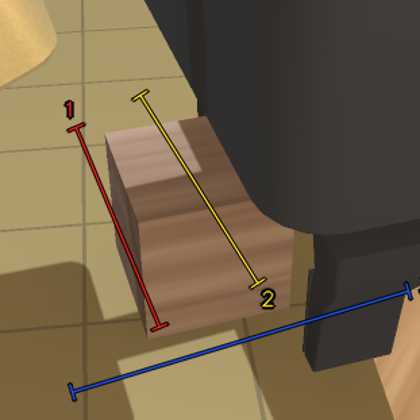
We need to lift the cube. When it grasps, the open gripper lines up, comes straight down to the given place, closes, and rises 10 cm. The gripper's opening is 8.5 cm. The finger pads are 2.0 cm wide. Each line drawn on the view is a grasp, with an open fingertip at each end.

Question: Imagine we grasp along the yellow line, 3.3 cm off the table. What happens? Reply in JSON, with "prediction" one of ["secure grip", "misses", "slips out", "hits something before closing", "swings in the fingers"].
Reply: {"prediction": "secure grip"}
